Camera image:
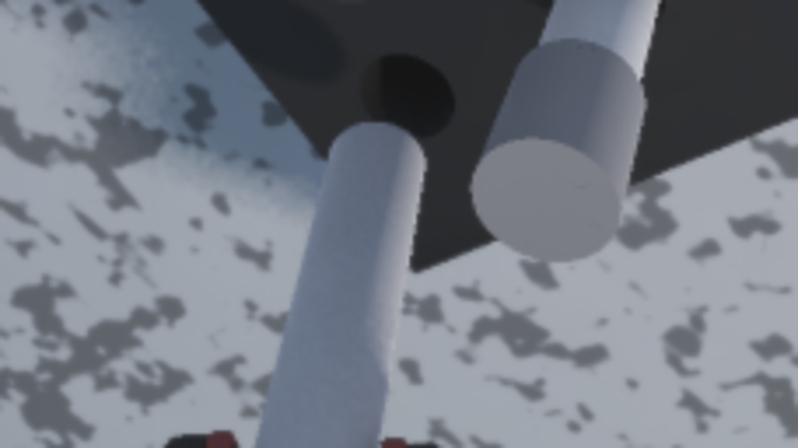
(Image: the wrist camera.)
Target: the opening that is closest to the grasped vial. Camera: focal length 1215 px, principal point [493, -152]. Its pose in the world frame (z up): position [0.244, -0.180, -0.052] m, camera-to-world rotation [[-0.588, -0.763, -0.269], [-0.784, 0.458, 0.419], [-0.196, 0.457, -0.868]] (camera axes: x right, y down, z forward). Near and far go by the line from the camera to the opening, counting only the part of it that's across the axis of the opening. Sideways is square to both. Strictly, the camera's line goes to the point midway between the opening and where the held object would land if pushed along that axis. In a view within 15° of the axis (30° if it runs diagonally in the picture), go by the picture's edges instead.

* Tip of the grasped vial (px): [379, 153]
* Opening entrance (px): [406, 96]
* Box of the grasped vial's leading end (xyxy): [336, 121, 421, 183]
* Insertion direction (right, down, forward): [0.24, -0.39, 0.89]
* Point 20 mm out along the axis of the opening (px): [344, 214]
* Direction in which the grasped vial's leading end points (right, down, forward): [0.08, -0.53, 0.84]
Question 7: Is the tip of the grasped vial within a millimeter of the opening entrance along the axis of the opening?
No
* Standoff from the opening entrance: 9.8 mm
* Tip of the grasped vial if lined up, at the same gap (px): [378, 150]
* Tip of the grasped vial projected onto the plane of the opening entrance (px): [407, 99]
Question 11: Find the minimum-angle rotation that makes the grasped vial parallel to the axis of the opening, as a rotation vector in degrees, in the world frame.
[-3, 12, 0]
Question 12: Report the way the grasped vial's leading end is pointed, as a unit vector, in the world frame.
[0.13, 0.05, -0.99]
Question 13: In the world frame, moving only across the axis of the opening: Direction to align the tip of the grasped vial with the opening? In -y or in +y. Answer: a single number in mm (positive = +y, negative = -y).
-0.1
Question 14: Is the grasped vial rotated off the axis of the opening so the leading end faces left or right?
Left
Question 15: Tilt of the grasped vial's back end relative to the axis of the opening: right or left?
Right
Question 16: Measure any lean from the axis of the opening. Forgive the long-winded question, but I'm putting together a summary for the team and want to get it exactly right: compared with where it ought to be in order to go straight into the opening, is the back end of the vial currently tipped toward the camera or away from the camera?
Away
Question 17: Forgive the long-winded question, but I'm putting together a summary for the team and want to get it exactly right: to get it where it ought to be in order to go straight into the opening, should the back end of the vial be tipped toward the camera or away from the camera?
Toward
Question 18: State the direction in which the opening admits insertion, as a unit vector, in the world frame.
[-0.08, 0.00, -1.00]
